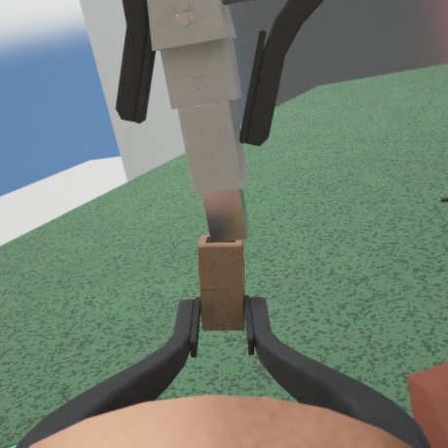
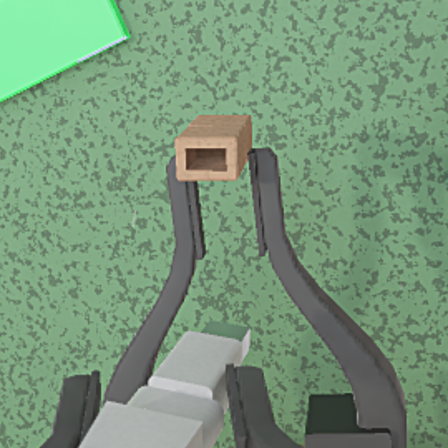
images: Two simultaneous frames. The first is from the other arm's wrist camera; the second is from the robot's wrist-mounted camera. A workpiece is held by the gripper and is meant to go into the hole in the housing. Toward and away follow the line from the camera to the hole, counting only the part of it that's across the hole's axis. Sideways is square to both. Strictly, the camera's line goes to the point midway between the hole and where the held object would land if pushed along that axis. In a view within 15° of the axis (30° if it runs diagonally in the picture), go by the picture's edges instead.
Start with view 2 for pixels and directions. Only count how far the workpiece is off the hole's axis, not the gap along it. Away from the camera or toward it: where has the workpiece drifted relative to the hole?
Away from it
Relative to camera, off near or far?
Far
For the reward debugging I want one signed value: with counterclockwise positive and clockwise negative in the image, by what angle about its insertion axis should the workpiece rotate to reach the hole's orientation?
5.2°
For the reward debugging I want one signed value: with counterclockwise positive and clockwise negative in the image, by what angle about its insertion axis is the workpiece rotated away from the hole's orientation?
-5.2°
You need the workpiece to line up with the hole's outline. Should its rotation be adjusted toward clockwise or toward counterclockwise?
It should be adjusted toward counterclockwise.
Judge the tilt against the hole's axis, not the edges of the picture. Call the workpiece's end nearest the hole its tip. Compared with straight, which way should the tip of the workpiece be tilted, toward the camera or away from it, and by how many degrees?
Away from the camera, 3.4°
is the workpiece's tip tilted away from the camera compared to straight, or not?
no
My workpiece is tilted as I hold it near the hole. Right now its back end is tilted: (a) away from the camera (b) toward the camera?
a
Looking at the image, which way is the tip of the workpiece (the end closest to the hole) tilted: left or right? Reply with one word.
right
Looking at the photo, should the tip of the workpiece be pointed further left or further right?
It should be pointed further left.
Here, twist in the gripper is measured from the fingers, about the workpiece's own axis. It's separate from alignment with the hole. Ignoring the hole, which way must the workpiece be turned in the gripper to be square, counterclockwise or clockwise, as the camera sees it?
It must be turned counterclockwise in the gripper.
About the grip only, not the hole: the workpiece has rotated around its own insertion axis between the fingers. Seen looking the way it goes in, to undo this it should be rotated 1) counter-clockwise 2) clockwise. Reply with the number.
1
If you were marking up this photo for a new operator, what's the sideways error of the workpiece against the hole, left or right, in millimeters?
Right, 17 mm
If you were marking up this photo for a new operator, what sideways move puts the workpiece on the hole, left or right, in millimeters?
Left, 17 mm
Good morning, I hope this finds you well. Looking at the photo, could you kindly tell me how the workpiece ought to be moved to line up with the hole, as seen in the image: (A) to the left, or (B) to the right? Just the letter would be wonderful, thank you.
A
